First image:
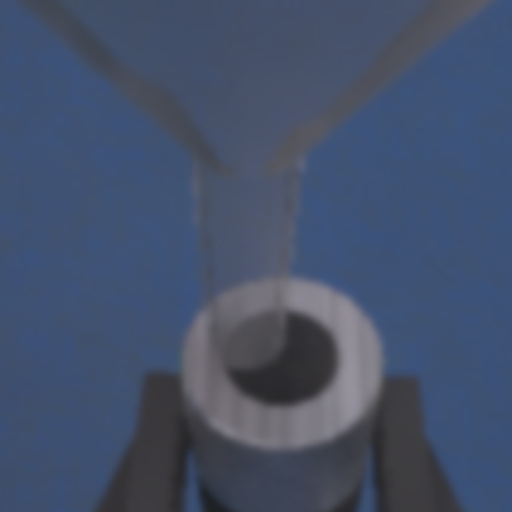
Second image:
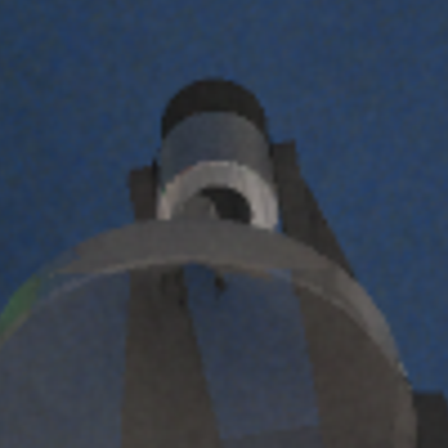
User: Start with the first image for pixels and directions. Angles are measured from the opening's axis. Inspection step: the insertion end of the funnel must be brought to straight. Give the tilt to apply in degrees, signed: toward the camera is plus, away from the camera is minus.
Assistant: -8°
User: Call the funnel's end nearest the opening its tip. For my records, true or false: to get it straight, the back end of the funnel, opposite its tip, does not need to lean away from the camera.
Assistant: True
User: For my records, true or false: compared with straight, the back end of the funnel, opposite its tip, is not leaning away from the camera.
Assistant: False
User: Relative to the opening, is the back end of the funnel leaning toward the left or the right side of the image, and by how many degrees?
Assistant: Toward the right side, 2 degrees
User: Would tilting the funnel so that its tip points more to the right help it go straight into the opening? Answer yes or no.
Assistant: yes
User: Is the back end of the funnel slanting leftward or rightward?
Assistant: It slants rightward.
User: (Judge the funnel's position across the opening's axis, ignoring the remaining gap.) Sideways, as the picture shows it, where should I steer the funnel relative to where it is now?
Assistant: Further right
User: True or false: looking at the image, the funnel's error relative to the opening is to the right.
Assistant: False
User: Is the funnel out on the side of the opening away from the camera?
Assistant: Yes
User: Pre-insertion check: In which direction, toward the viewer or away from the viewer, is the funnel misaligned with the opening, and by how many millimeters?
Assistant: Away from the viewer, 2 mm
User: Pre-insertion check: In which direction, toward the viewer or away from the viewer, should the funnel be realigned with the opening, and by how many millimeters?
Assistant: Toward the viewer, 2 mm
